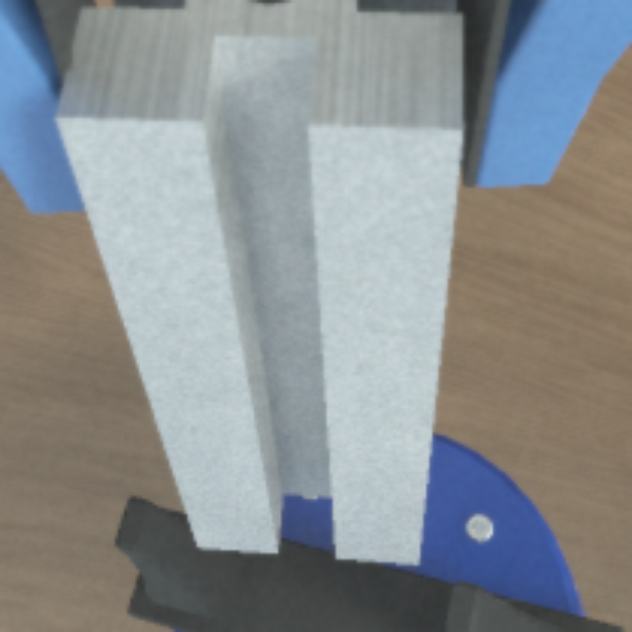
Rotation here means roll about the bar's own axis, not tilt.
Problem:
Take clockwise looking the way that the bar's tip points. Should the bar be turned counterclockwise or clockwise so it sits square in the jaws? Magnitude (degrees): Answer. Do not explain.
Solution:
counterclockwise, 7°
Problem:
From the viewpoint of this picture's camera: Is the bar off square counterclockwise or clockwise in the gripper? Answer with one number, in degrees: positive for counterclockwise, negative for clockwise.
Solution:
-7
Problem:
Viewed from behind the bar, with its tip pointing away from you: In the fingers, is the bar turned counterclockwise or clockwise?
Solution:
clockwise
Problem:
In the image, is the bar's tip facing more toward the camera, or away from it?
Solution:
away
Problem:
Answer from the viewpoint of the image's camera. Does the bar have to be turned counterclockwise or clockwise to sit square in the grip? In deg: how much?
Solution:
counterclockwise, 7°
